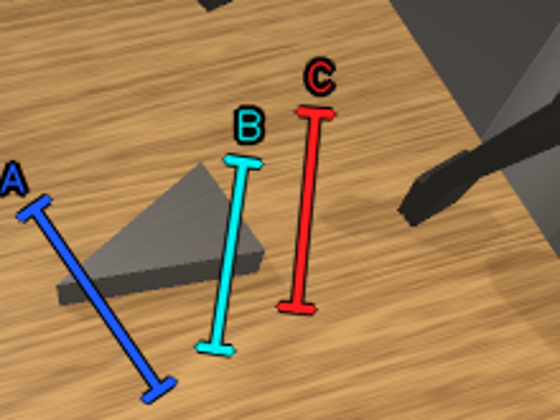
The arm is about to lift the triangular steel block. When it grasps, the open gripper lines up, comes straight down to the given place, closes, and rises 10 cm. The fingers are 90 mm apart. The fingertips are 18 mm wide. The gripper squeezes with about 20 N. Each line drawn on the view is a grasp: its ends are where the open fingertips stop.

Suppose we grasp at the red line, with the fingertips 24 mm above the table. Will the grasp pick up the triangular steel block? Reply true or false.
false
